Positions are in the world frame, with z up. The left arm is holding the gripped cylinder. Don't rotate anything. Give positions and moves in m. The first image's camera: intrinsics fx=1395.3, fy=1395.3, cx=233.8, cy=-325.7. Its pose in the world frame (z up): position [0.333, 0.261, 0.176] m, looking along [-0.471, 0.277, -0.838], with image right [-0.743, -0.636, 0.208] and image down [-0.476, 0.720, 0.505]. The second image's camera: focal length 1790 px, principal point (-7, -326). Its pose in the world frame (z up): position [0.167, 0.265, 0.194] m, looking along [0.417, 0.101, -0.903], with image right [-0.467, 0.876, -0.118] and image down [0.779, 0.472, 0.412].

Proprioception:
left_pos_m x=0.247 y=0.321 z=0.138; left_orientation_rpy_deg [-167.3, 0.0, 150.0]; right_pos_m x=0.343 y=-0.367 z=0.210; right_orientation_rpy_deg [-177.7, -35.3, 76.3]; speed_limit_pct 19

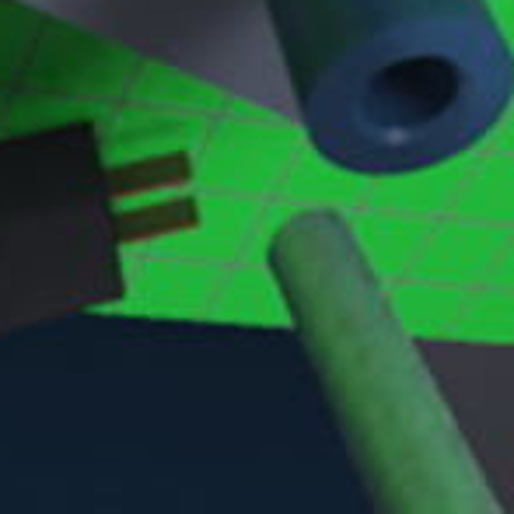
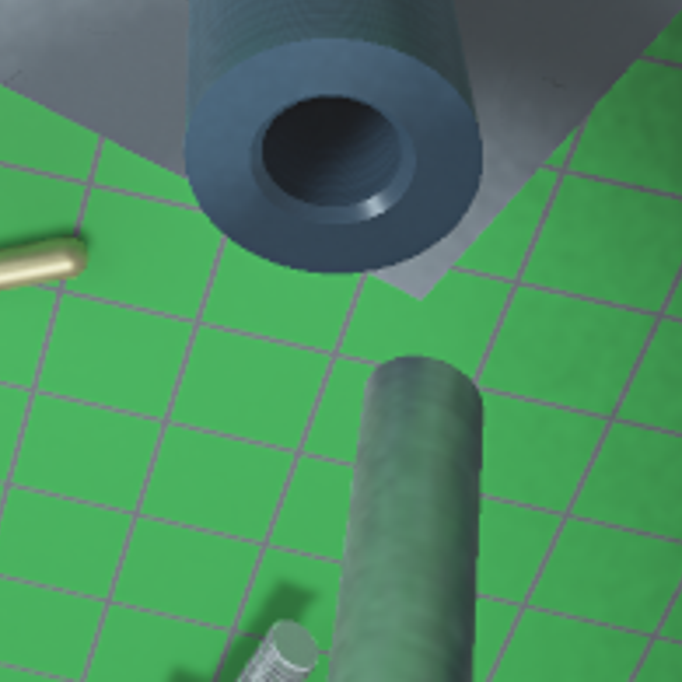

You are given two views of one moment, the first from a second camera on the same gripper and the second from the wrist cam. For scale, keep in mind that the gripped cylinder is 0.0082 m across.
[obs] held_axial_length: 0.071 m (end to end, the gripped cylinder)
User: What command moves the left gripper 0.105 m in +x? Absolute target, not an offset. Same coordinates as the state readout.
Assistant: x=0.352 y=0.321 z=0.138
